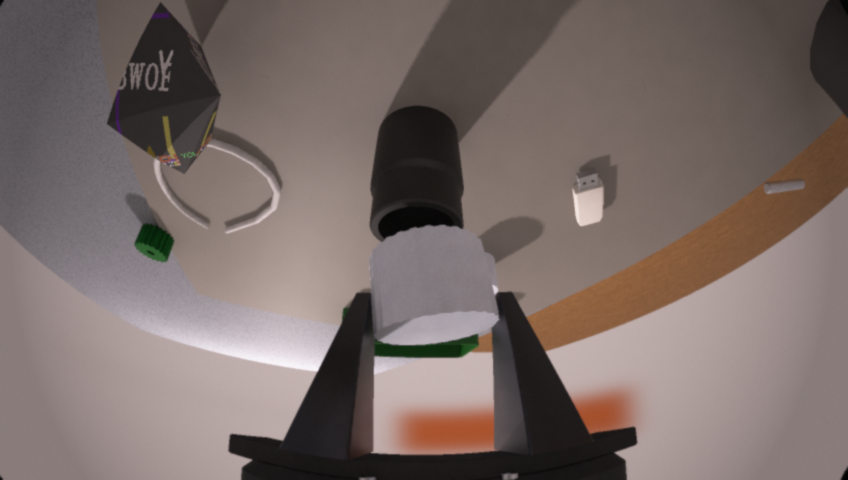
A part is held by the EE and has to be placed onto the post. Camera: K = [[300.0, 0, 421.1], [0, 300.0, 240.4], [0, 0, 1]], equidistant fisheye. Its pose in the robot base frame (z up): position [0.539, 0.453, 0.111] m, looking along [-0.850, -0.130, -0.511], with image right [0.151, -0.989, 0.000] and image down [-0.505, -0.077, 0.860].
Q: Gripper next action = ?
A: Swing the part's back end 7° left, pivoting on its leading end. Move the part 3.6 mm left and 2.7 mm to the near side. Then push it straight on.
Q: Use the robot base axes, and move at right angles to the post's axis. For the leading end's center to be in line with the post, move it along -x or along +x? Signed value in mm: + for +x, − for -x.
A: 2.1
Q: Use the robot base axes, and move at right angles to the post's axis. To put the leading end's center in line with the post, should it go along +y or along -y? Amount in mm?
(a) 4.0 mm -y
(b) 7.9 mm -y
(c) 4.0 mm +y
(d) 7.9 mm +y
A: c
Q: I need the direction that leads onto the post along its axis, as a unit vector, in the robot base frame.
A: [0.00, 0.00, -1.00]
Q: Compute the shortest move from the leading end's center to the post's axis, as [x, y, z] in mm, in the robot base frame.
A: [2.1, 4.0, 0.0]
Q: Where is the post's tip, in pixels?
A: (416, 229)
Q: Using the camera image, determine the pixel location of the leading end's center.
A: (426, 257)
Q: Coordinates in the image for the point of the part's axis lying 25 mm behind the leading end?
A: (436, 325)
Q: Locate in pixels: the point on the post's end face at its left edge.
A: (371, 229)
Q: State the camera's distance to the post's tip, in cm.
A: 11.0 cm
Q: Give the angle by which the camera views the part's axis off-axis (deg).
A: 63°
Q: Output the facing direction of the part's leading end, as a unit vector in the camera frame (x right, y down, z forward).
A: [-0.12, -0.85, 0.51]
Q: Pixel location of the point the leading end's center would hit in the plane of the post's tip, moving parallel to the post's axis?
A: (426, 233)
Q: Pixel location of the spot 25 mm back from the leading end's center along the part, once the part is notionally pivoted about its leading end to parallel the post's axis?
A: (427, 325)
